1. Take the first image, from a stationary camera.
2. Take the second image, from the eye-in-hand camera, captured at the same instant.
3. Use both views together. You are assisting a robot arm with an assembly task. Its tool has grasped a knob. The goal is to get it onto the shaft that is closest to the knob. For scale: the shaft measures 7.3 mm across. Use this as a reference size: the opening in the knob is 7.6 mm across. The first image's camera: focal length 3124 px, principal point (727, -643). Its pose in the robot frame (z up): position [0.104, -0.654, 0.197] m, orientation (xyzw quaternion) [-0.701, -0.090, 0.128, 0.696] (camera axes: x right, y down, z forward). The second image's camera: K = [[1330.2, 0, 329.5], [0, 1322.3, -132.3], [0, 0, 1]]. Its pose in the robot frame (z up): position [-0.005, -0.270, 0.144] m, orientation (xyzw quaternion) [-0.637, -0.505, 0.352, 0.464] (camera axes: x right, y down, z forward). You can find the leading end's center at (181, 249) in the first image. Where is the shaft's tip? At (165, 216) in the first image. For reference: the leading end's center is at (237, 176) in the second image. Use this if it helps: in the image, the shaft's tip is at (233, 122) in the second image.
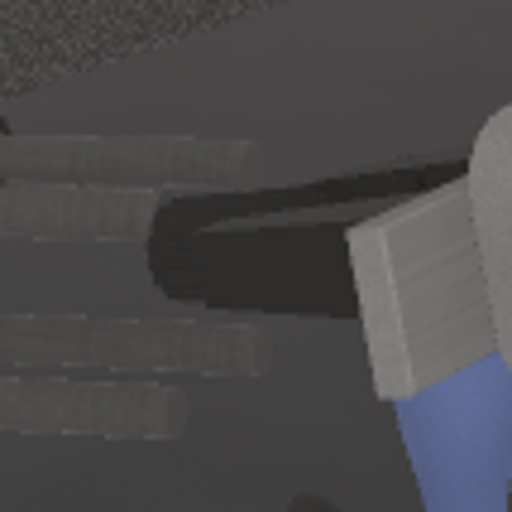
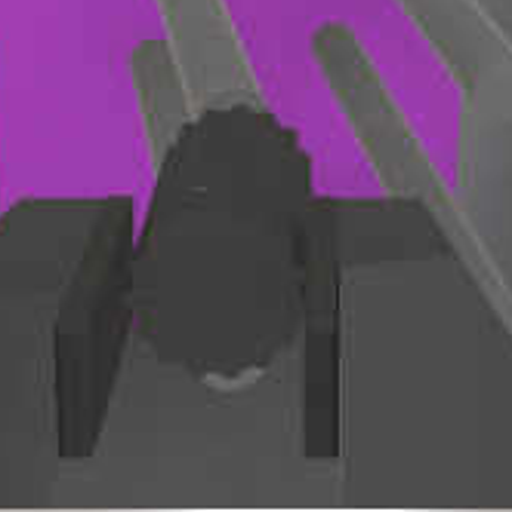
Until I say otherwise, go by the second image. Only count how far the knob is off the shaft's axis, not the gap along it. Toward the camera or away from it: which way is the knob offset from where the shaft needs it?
Away

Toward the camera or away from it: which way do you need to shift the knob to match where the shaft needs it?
Toward

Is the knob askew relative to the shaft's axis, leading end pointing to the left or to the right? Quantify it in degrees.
11° right

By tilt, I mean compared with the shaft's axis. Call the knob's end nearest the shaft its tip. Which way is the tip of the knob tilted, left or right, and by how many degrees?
Right, 11 degrees

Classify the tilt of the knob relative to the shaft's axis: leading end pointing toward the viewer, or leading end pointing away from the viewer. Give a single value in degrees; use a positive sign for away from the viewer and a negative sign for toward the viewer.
13

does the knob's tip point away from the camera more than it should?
yes

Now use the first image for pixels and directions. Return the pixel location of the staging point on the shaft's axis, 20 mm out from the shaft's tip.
(291, 220)

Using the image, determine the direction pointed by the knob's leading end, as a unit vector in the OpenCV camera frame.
[-0.83, 0.21, 0.52]

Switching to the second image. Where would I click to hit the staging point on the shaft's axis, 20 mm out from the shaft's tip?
(275, 240)

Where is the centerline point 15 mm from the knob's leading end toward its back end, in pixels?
(225, 245)

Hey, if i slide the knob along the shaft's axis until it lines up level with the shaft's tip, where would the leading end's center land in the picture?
(233, 164)

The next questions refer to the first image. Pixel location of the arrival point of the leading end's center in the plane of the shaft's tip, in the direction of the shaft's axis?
(167, 248)

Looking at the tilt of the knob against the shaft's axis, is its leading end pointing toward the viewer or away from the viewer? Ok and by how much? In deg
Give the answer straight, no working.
16° away

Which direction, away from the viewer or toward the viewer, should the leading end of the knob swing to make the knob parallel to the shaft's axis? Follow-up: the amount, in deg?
16° toward

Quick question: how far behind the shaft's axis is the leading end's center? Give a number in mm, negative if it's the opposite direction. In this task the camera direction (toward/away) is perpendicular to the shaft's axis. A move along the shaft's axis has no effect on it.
1

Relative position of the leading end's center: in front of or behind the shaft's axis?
behind
